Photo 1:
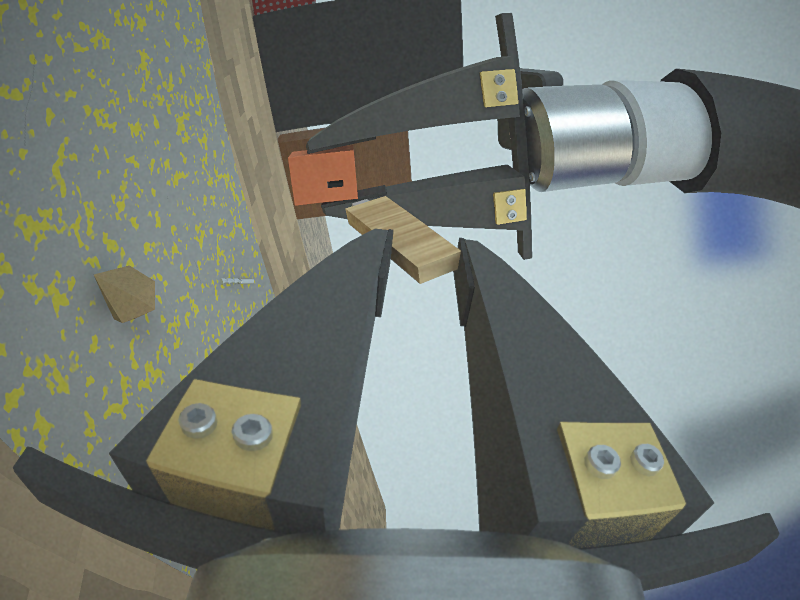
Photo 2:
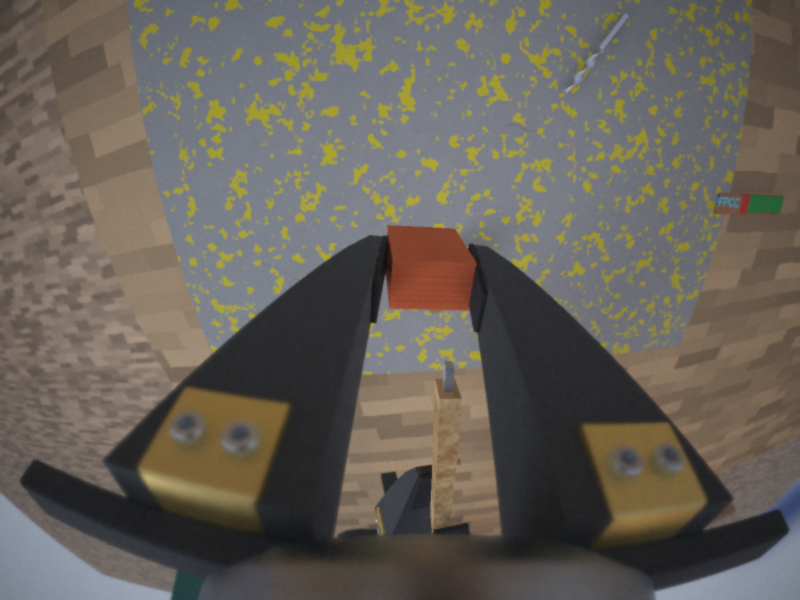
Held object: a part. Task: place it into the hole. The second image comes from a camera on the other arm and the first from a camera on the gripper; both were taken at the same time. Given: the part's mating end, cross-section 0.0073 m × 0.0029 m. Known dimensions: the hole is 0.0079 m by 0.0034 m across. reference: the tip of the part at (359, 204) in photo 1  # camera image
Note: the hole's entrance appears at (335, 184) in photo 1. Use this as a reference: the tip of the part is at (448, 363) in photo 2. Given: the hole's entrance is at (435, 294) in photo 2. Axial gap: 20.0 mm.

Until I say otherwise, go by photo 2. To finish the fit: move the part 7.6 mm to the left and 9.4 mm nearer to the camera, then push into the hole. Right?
No. That move goes the wrong way. Swing the part's back end 6.4° to the left and 19.2° further from the camera, pivoting on its tip. Turn it 5.5° clockwise, as seen from its back end. Shift the part 7.6 mm to the left and 9.4 mm further from the camera. Then slide it straight in.

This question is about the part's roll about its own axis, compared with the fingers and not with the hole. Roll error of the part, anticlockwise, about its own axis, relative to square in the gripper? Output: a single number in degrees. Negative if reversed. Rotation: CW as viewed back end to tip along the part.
14.6
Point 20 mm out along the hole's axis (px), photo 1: (333, 195)
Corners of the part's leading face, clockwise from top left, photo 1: (351, 203), (366, 198), (367, 204), (352, 209)
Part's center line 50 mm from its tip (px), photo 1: (413, 245)
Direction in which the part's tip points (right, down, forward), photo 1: [-0.45, -0.48, 0.75]
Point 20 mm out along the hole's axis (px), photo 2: (429, 344)
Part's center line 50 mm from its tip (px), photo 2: (441, 488)
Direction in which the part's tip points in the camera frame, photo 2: [0.01, -0.99, -0.15]
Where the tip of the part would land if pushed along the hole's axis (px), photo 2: (457, 311)
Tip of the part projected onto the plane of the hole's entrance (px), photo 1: (358, 191)

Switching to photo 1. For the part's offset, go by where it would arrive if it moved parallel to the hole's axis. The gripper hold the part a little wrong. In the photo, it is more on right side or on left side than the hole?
Right side

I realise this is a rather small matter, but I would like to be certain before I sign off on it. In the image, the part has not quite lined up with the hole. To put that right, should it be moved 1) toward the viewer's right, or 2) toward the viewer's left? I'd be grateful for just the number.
2

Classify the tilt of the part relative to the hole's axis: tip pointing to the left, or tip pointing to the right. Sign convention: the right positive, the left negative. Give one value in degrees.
-20.2

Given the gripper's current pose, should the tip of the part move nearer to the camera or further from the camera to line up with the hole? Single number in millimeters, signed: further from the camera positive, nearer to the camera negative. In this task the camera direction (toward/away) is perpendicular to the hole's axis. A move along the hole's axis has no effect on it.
-3.8
